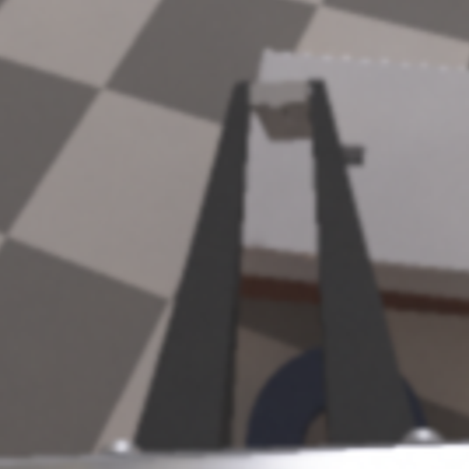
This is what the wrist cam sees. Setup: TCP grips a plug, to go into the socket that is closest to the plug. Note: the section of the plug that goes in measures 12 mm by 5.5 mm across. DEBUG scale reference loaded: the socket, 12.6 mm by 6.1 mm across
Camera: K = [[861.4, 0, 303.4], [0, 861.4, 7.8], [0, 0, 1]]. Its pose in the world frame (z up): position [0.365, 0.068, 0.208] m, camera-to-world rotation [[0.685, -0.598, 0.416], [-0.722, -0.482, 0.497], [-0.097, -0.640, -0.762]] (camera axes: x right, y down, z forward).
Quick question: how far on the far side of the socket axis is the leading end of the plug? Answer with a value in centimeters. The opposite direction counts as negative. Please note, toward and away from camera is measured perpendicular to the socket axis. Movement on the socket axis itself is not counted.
-0.1
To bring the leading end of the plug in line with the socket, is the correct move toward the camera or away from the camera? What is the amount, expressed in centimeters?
Away, 0.1 cm
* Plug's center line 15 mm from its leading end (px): (279, 97)
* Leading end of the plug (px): (294, 131)
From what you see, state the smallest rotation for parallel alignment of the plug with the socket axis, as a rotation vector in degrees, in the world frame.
[10, 7, 0]
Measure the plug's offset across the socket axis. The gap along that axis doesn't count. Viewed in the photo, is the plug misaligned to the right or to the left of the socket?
Left
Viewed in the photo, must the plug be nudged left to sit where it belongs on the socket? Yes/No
No
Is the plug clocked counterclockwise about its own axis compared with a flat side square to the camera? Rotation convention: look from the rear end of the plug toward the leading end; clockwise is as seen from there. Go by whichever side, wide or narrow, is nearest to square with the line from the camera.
No
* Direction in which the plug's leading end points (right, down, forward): [0.23, 0.64, 0.73]
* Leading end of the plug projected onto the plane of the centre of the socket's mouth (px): (295, 159)
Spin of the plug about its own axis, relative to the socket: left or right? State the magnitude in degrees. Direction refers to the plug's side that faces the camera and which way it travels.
Right, 2 degrees
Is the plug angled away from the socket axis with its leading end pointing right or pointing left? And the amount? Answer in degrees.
Right, 13 degrees
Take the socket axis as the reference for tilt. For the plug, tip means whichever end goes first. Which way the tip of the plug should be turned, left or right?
It should be turned to the left.
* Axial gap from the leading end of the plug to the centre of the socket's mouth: 1.3 cm
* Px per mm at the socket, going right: 3.9
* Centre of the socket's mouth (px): (340, 154)
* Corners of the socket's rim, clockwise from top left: (316, 141), (365, 146), (363, 167), (314, 162)
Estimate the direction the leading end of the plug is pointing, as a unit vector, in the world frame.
[0.08, -0.11, -0.99]
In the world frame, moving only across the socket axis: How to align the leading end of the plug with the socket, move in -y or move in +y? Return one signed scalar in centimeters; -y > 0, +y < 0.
0.7
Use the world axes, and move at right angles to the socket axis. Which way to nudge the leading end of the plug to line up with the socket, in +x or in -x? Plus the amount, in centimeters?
+x, 0.9 cm
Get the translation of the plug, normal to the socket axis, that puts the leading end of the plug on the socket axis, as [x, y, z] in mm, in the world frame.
[8.8, -7.3, -0.9]
